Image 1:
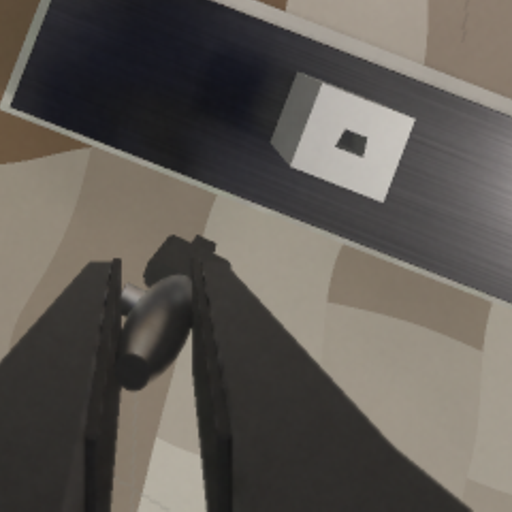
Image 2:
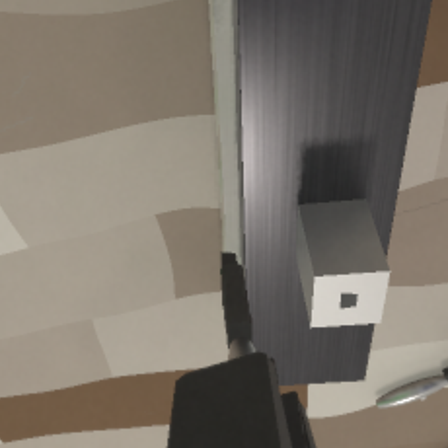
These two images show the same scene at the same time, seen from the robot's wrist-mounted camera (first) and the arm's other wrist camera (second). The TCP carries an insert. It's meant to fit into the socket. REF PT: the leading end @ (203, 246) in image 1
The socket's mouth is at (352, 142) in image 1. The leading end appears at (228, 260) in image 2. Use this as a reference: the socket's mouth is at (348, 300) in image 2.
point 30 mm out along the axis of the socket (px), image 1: (425, 193)
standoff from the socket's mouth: 2 mm
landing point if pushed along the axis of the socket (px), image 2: (227, 252)

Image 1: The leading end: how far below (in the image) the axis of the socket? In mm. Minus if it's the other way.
15

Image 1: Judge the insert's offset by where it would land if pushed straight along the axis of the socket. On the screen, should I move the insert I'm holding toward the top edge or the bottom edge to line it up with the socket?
top
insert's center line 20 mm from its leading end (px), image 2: (240, 338)

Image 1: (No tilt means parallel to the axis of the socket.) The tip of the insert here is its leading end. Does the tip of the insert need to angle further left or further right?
Further left

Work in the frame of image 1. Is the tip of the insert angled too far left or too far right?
Too far right
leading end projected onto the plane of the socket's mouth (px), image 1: (202, 242)

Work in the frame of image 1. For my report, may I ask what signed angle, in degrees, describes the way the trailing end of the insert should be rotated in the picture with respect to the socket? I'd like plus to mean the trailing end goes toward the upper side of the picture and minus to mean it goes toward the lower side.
-5°
